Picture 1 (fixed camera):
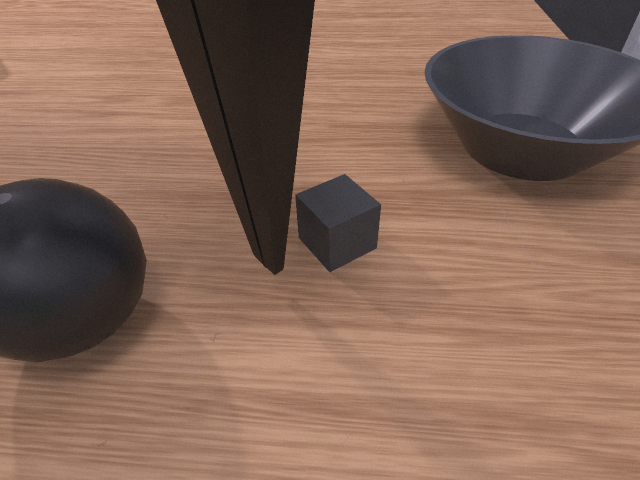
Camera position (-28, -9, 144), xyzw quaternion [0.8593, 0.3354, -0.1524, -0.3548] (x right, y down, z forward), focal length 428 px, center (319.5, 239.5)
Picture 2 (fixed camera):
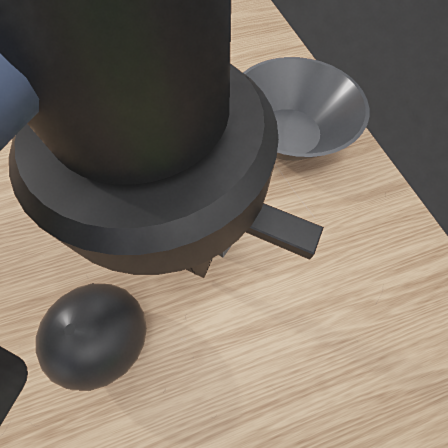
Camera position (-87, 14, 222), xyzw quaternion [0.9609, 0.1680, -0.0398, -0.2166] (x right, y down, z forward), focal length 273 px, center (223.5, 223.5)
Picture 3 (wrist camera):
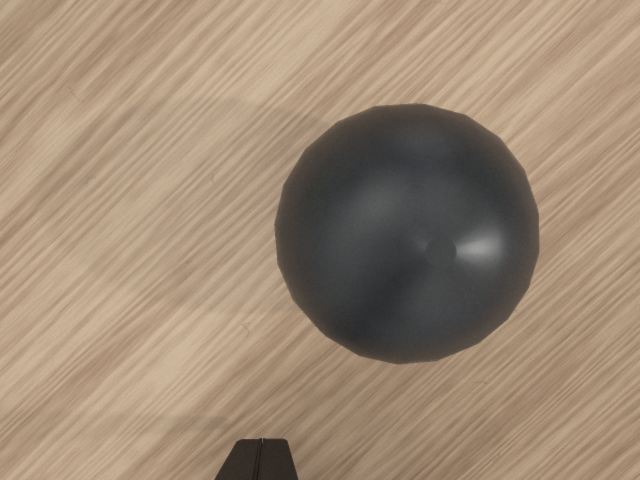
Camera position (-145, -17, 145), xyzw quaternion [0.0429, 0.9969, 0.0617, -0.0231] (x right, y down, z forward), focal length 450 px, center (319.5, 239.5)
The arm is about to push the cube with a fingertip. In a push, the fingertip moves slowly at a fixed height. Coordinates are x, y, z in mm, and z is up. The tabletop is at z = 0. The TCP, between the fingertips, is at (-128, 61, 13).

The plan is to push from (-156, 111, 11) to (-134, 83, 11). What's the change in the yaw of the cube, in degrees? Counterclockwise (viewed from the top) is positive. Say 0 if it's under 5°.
42
